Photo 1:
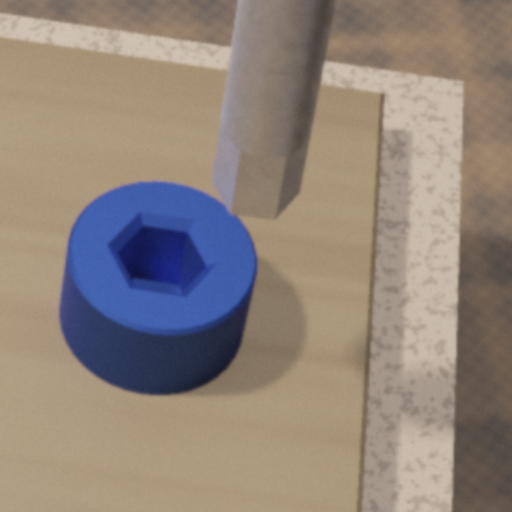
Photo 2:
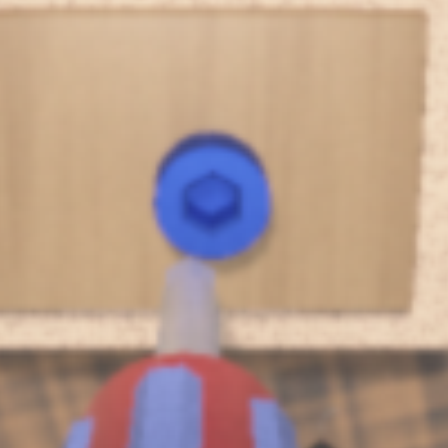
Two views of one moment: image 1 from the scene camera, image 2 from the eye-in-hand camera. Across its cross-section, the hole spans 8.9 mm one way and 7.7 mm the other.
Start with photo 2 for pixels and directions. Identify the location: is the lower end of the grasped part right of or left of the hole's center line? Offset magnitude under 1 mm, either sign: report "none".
left
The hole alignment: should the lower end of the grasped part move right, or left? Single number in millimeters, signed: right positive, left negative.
4
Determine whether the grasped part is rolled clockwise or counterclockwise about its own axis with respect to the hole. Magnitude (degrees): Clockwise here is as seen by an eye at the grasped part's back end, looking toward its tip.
0.0°
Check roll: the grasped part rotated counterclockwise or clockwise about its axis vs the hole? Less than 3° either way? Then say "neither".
neither
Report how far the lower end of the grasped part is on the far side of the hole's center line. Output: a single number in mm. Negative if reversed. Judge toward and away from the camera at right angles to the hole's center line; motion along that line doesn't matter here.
7
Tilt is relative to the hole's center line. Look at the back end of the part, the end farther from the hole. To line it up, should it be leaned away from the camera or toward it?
Away
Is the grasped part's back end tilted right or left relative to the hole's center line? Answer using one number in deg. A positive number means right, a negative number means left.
-1.0
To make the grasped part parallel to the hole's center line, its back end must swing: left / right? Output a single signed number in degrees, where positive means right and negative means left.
1.0
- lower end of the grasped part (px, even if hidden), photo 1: [255, 190]
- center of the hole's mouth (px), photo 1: [162, 253]
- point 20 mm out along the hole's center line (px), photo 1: [186, 123]
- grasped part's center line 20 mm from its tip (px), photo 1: [278, 49]
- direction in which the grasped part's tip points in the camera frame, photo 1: [-0.01, 0.66, 0.75]
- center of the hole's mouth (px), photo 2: [212, 204]
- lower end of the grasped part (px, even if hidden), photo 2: [190, 281]
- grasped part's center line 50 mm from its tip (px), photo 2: [185, 418]
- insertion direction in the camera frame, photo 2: [0.00, -0.39, 0.92]
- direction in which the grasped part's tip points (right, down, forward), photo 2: [0.02, -0.37, 0.93]
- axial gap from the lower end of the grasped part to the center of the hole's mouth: 16 mm
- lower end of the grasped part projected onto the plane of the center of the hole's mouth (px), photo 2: [189, 247]
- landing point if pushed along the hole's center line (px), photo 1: [232, 294]
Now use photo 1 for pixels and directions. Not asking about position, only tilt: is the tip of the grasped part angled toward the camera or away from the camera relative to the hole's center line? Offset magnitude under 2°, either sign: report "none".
none
